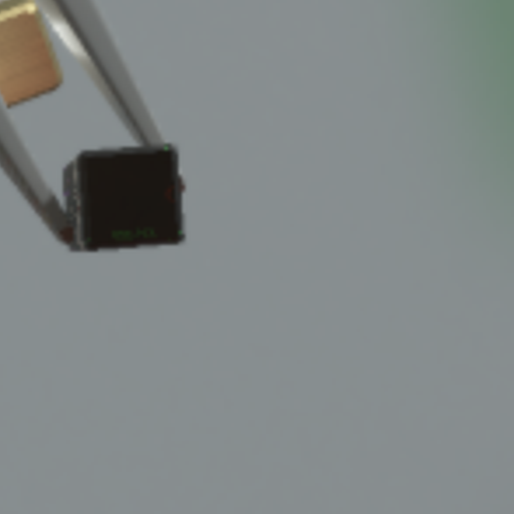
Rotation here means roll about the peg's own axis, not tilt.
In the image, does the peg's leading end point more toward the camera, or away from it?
Toward

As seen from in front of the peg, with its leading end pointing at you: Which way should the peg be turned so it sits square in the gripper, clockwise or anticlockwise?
Anticlockwise

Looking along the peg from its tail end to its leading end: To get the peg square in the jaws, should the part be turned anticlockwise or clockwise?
Clockwise
